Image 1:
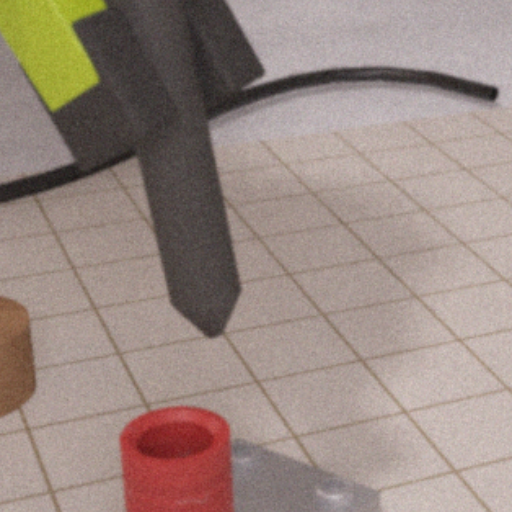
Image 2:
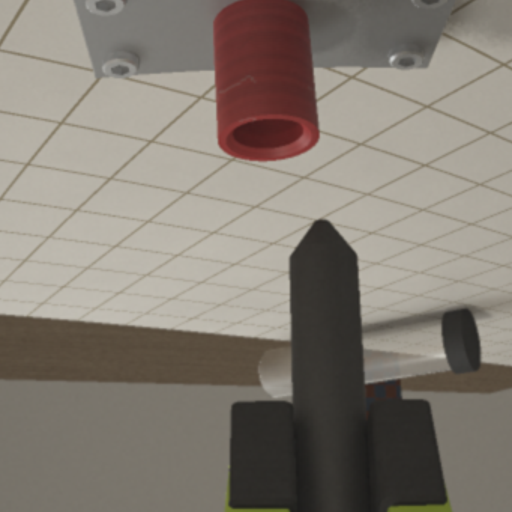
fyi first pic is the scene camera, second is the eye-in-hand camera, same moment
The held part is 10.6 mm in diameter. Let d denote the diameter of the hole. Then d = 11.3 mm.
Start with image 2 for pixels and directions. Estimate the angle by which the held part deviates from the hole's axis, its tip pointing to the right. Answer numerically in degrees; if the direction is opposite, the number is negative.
2
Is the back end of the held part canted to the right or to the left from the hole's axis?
left
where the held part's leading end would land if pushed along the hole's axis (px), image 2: [314, 143]
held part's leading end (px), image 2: [321, 223]
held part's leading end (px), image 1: [214, 334]
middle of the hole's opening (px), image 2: [268, 139]
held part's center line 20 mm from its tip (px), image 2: [326, 342]
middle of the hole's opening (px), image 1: [175, 434]
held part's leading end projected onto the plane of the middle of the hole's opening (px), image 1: [219, 416]
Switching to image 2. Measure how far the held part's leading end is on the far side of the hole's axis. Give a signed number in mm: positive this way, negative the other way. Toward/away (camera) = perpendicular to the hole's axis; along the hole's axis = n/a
2.9
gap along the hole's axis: 14.0 mm
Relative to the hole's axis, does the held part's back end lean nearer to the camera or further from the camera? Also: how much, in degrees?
8° nearer
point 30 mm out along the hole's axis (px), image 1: [162, 249]
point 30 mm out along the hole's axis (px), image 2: [281, 320]
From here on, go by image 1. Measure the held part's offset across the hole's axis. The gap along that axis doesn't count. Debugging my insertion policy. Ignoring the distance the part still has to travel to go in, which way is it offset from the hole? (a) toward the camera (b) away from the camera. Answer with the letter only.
b
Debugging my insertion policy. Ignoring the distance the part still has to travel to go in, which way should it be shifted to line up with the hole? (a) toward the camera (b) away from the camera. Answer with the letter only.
a
